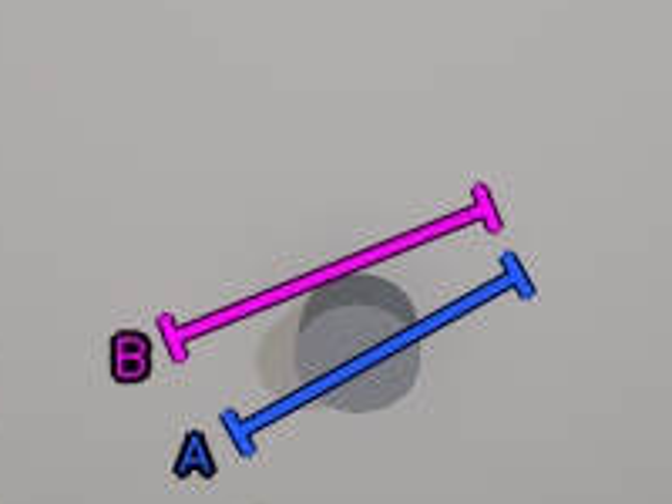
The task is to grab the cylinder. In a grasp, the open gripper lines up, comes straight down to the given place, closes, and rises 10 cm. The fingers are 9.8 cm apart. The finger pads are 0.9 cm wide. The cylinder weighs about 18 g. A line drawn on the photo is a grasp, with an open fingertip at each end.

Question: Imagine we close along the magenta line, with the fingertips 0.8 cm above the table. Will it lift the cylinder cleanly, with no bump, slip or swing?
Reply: No
